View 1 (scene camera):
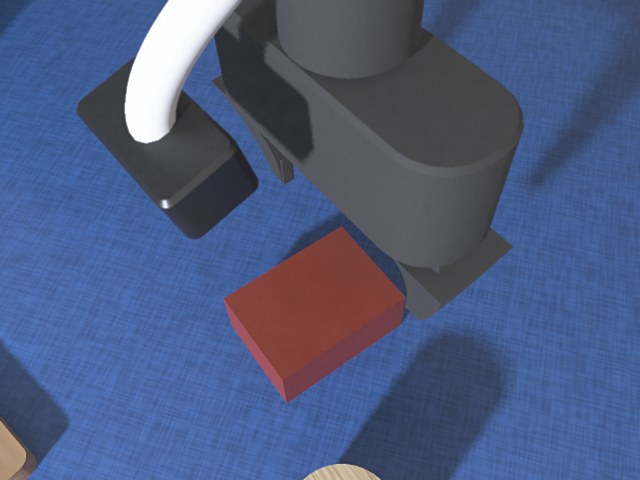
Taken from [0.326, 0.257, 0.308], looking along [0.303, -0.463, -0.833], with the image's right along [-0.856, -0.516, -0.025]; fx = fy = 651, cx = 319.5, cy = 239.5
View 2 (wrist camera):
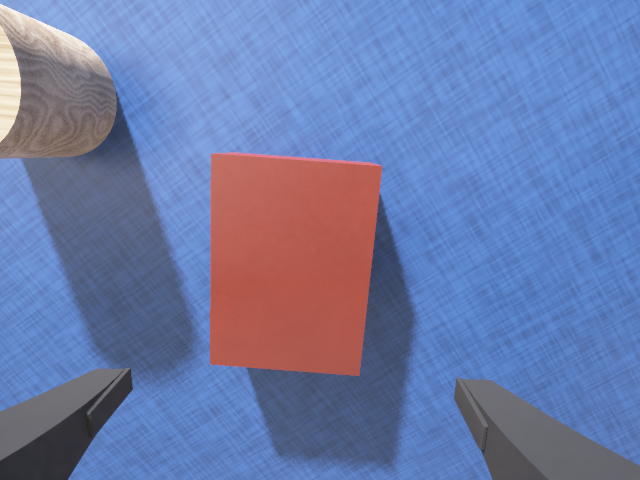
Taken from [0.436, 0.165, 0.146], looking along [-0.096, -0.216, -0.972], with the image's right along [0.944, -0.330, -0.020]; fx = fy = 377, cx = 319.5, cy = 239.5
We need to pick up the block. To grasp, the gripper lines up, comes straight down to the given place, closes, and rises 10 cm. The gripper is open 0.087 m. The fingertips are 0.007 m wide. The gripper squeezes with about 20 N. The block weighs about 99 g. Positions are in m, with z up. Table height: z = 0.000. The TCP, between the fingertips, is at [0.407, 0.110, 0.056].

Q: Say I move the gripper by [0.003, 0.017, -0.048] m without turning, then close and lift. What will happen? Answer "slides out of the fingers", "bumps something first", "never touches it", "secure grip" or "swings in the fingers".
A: secure grip

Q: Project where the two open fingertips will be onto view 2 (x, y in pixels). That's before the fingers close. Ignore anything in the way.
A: [182, 264] and [409, 270]

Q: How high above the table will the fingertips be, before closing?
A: 0.008 m
